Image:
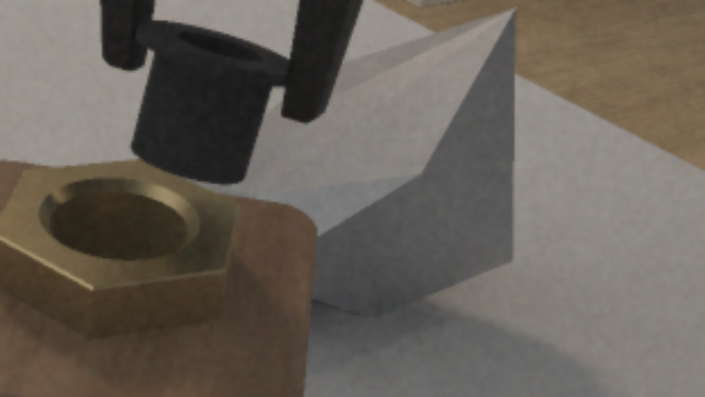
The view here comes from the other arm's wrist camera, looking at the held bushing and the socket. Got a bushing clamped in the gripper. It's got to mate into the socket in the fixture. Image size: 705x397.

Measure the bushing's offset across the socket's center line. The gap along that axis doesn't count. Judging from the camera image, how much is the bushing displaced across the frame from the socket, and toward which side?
10.5 mm toward the right
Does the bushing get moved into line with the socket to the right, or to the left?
left
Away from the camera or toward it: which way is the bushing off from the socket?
away
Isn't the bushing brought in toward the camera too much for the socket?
No
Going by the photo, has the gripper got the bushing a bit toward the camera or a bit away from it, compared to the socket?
A bit away from the camera, 6.7 mm.
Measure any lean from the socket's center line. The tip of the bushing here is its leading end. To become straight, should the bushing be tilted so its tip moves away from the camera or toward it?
It should be tilted so its tip moves away from the camera.
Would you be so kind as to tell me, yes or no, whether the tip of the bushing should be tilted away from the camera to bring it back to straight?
Yes
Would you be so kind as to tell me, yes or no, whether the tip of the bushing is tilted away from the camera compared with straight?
No
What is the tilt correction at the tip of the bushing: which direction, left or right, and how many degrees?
Right, 9°
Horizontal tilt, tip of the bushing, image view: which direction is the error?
Left
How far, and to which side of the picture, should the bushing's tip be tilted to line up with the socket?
9° to the right
